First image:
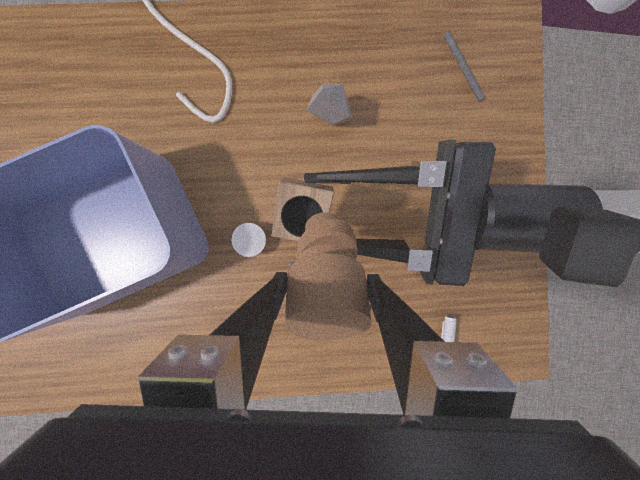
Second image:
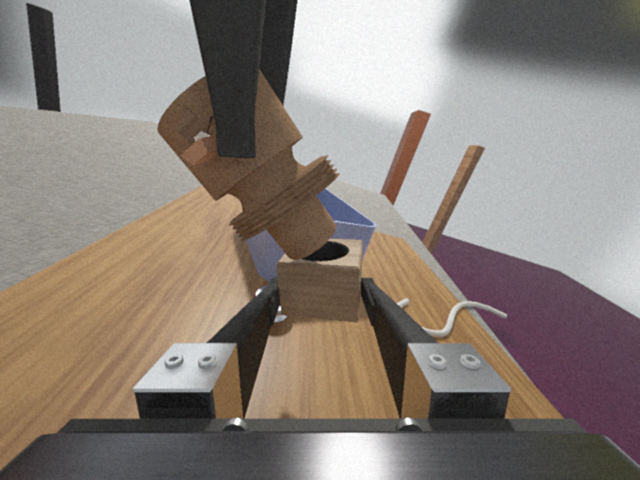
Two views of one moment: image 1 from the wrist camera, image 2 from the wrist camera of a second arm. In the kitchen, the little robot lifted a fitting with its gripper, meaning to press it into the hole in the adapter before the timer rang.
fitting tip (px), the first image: [325, 225]
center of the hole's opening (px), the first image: [302, 217]
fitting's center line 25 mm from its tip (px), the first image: [326, 254]
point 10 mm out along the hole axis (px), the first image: [301, 220]
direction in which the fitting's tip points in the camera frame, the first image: [-0.01, -0.79, 0.61]
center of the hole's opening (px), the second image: [321, 250]
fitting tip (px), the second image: [313, 242]
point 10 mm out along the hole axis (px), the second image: [320, 233]
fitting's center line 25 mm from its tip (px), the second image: [282, 200]
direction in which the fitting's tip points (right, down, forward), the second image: [0.56, 0.76, 0.32]
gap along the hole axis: 11 mm
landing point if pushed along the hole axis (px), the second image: [314, 262]
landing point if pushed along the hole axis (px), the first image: [325, 222]

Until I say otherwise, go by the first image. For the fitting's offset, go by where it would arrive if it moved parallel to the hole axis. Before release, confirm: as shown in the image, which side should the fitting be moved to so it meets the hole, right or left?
Left

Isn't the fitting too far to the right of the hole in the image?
Yes

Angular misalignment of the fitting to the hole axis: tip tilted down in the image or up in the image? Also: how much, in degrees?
33° up

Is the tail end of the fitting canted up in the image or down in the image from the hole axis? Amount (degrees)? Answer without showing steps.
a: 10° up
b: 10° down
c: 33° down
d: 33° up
c

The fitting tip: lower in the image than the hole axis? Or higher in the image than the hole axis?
lower

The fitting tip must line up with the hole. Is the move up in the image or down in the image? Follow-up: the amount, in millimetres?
4 mm up

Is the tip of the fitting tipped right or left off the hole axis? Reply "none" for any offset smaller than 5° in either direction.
none

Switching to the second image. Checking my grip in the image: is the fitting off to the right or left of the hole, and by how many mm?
Left, 4 mm

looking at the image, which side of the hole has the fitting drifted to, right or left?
left
